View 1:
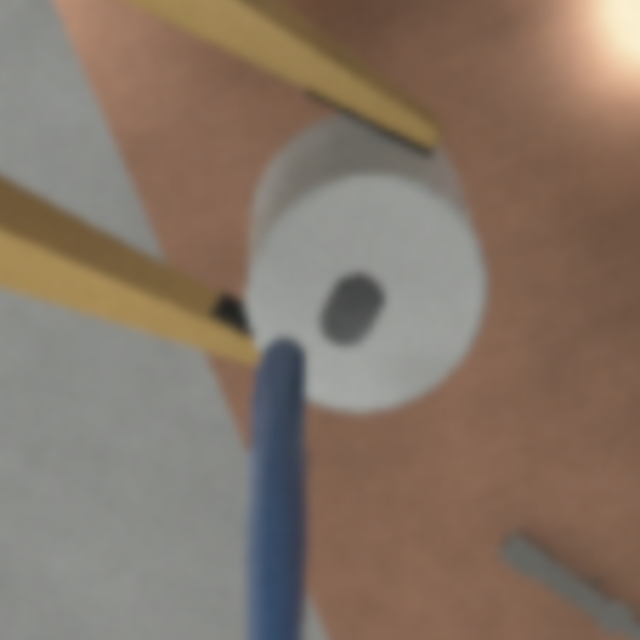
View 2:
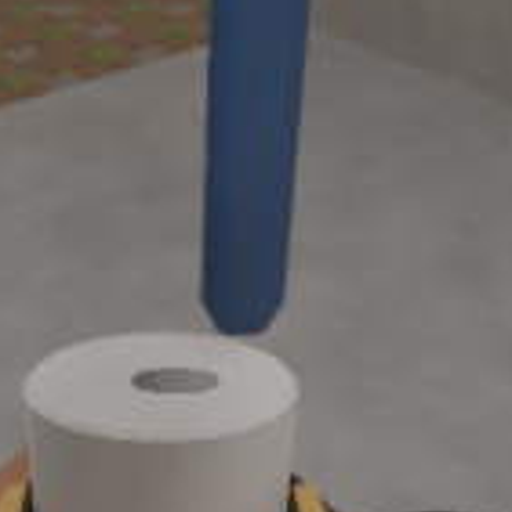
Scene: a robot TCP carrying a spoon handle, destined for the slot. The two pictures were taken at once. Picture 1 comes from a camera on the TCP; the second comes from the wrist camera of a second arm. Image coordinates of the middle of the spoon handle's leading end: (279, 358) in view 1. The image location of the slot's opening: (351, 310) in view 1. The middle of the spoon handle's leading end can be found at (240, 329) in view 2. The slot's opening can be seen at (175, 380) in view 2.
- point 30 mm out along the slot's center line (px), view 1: (359, 384)
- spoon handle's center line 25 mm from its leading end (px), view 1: (278, 425)
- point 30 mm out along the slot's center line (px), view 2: (178, 170)
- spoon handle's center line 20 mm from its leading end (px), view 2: (249, 171)
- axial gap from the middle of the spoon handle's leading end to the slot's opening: 11.4 mm
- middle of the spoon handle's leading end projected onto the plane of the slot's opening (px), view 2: (236, 407)
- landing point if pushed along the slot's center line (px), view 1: (279, 332)

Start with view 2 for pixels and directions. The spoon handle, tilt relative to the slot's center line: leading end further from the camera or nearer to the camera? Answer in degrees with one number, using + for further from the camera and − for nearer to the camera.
0

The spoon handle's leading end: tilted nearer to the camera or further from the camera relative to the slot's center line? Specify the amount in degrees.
0 deg

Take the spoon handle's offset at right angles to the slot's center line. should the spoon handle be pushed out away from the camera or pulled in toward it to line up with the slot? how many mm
pushed out away from the camera, 9.5 mm

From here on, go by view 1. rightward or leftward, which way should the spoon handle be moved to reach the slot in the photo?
rightward

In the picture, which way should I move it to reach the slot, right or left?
right
